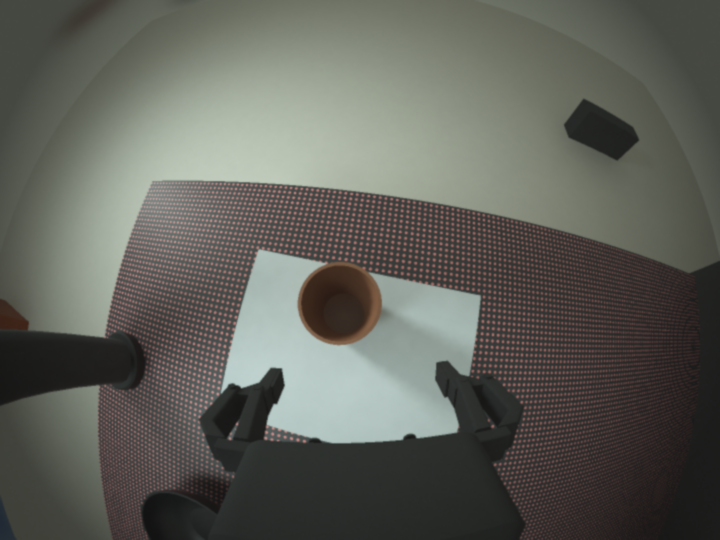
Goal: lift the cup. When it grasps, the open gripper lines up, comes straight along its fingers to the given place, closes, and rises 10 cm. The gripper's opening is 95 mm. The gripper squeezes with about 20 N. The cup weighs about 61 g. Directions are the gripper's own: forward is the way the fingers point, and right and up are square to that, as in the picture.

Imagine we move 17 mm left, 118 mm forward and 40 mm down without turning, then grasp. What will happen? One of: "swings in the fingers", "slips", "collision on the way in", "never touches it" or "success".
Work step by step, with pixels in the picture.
Open fingertips: (298, 353) and (388, 351)
Their height above the table: 42 mm
Way in: clear.
Between the pads: nothing. They close 8 mm to the side of it.
Answer: never touches it

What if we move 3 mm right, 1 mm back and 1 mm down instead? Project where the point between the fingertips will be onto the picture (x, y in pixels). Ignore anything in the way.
(365, 378)

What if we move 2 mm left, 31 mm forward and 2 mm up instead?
(356, 352)
